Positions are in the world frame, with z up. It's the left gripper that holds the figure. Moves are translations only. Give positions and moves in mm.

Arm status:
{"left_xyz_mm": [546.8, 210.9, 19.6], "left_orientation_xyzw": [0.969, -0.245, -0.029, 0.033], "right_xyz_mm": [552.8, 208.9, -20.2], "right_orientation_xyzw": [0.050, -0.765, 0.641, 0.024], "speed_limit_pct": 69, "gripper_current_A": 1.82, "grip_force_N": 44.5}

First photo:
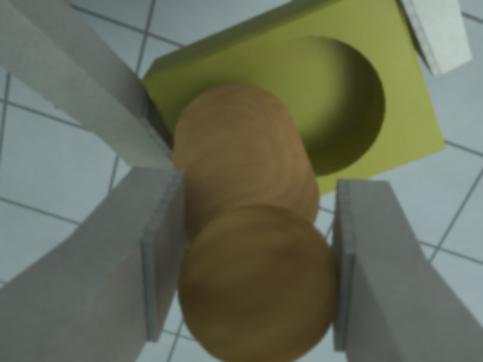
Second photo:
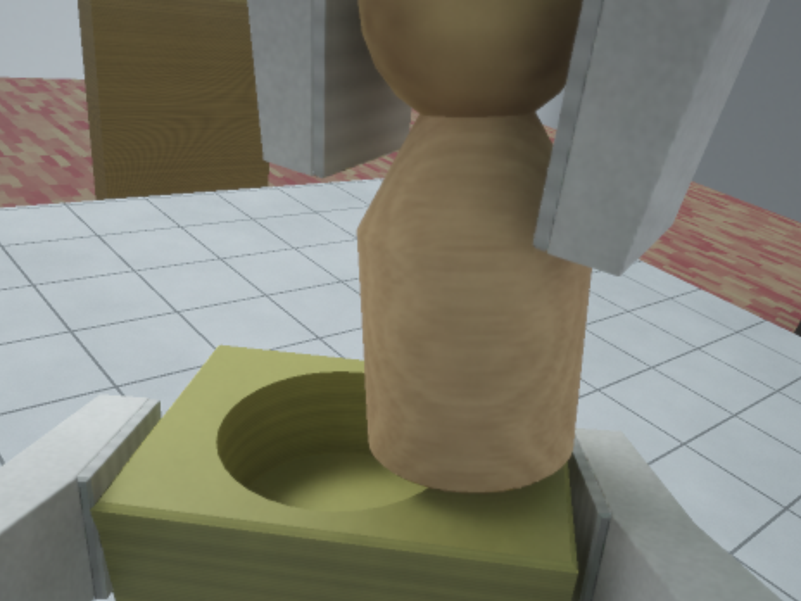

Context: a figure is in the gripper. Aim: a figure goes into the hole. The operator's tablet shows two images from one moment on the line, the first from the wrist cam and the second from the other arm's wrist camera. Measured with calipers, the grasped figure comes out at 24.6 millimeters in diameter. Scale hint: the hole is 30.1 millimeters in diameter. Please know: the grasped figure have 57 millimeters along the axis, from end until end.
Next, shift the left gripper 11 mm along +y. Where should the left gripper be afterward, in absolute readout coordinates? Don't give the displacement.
[546.8, 221.9, 19.6]
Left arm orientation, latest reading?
[0.969, -0.245, -0.029, 0.033]
